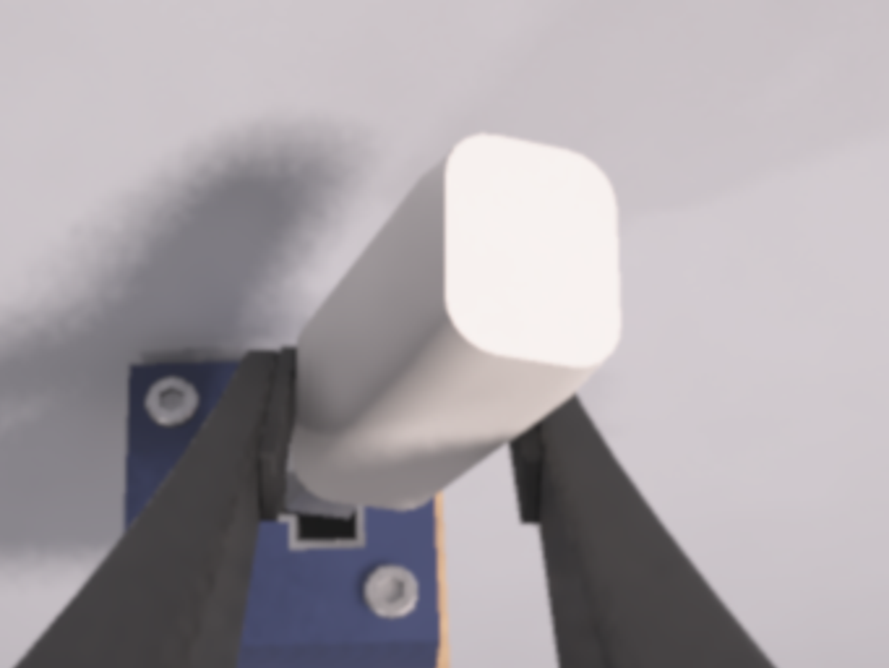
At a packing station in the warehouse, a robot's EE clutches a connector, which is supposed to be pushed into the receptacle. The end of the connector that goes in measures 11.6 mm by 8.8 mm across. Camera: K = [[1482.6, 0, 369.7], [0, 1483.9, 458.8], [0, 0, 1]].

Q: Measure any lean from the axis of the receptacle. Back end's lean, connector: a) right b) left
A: a
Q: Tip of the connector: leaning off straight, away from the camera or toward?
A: Away
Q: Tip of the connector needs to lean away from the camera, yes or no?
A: No
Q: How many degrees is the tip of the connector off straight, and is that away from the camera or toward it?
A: 4°, away from the camera
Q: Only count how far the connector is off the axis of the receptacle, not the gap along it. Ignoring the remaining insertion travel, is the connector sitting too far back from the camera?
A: No.
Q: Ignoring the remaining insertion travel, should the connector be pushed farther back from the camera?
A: Yes.
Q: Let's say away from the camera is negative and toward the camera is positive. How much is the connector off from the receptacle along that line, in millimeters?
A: +4.0 mm
